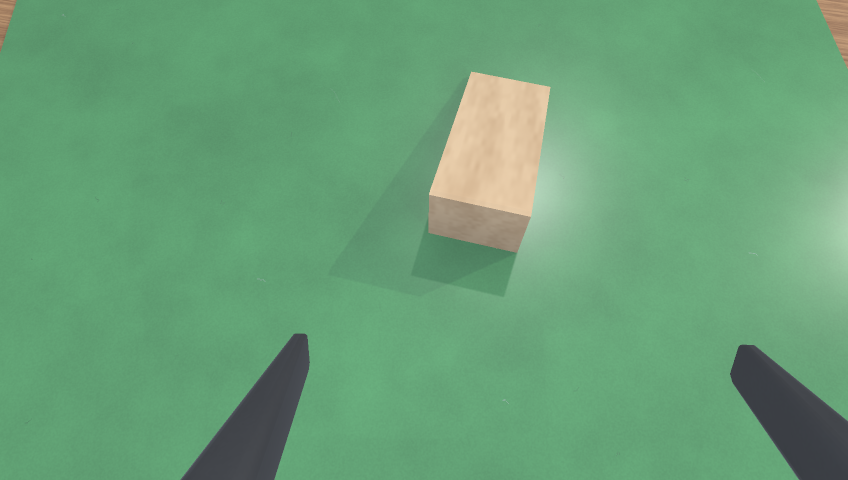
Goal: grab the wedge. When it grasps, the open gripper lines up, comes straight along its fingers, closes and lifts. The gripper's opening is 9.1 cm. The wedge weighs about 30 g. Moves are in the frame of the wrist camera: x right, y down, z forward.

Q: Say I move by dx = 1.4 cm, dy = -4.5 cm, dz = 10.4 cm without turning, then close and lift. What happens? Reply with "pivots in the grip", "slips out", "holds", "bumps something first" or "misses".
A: holds

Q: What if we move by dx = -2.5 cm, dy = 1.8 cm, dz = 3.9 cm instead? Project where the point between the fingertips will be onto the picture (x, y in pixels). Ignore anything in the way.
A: (407, 389)

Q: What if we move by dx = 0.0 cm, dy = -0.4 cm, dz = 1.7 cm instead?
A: (508, 323)
